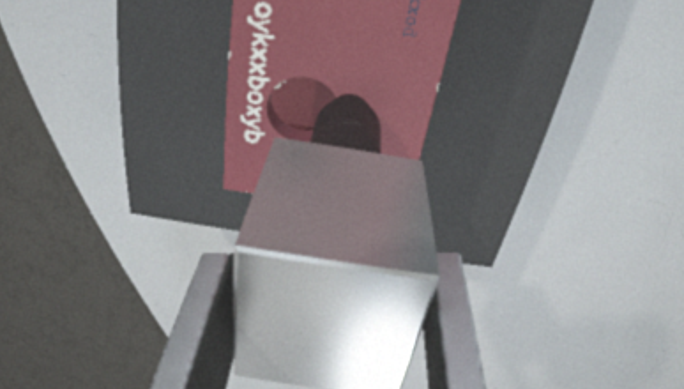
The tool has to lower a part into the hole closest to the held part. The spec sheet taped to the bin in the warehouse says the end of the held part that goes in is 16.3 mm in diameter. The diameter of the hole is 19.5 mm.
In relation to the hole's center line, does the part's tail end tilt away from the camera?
no

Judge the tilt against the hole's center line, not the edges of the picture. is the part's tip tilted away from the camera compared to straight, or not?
yes

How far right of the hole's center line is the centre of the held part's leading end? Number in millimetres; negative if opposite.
12.1

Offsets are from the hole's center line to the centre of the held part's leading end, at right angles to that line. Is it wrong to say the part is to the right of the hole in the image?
No
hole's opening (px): (302,110)
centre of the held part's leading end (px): (349,113)
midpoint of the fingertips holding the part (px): (330,282)
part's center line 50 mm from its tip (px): (336,223)
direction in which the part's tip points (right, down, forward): [-0.01, -0.54, 0.84]
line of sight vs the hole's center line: 27 degrees
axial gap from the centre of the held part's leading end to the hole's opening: 0.5 mm
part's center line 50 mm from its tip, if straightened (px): (336,236)
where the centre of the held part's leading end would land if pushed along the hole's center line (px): (349,112)
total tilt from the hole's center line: 3 degrees
